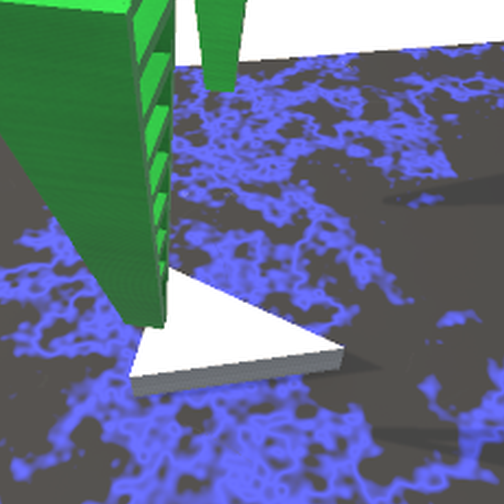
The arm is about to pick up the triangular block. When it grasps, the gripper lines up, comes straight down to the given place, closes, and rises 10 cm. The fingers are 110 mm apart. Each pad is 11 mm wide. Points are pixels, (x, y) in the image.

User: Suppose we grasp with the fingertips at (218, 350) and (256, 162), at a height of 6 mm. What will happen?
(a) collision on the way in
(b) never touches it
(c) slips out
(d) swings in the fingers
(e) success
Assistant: a
